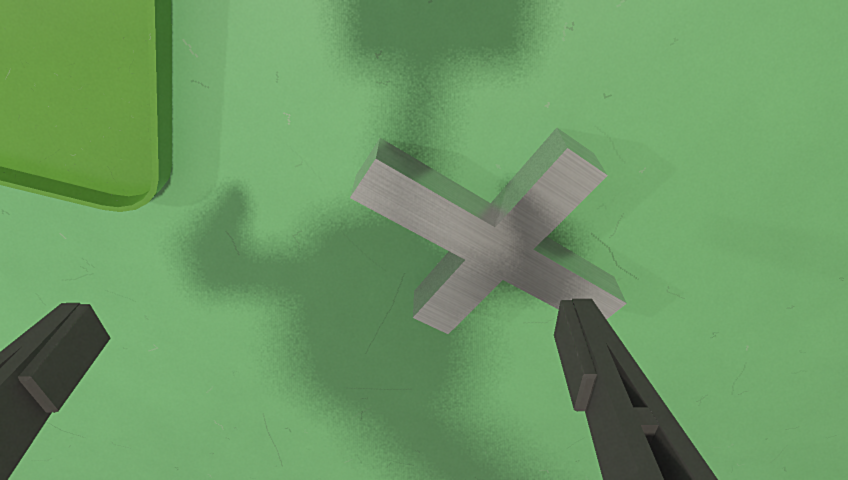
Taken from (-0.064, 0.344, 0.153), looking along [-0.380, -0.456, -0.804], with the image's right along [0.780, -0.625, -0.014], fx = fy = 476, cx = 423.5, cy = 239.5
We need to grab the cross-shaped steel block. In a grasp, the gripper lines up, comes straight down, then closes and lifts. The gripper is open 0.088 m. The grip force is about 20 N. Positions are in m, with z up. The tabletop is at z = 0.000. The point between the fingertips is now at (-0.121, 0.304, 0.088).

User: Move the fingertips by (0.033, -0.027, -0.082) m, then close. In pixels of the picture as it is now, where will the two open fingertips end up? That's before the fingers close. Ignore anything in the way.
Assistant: (367, 143) and (634, 138)

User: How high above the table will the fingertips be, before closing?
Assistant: 0.006 m

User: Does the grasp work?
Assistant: No.

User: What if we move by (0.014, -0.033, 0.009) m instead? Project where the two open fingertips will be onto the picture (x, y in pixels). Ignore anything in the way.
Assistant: (265, 412) and (711, 412)

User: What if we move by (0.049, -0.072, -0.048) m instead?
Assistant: (492, 267) and (784, 264)

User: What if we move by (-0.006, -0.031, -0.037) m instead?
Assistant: (260, 295) and (563, 293)

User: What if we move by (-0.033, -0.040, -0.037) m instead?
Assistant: (227, 350) and (502, 348)
